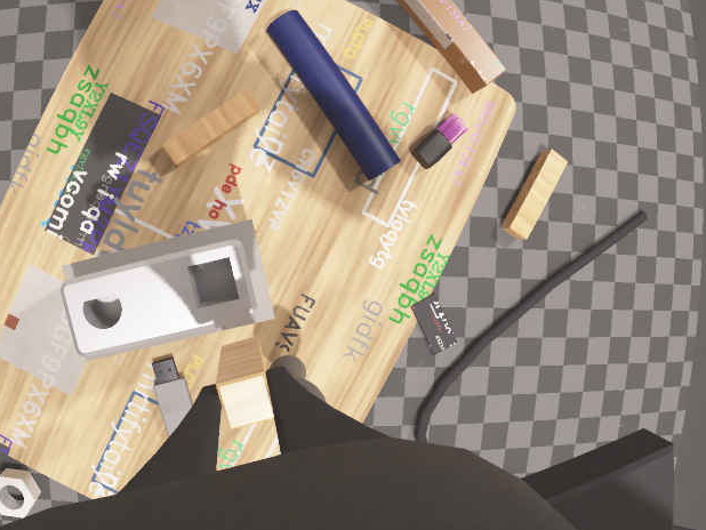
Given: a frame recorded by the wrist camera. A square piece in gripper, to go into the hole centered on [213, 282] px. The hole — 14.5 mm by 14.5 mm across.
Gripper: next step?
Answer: Turn the square piece 3 degrees clockwise, as seen from its rear end. Move the square piece 10.6 mm left and 25.7 mm up in the image. Then push it straight in.
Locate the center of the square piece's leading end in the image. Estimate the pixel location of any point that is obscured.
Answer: (244, 358)
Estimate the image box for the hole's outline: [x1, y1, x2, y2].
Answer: [187, 256, 239, 308]
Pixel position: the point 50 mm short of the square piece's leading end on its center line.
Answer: (246, 397)
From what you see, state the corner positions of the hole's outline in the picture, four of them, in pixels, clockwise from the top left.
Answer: (187, 266), (229, 256), (239, 298), (197, 308)
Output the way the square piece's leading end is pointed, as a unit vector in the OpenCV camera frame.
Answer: [0.01, -0.12, 0.99]
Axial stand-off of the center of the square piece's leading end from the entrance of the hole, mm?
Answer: Unclear when looking along the axis: roughly 0 to 17 mm. A look from the side would settle it.
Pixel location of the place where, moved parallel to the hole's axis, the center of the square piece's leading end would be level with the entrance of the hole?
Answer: (244, 358)
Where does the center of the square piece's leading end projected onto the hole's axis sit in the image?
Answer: (213, 282)
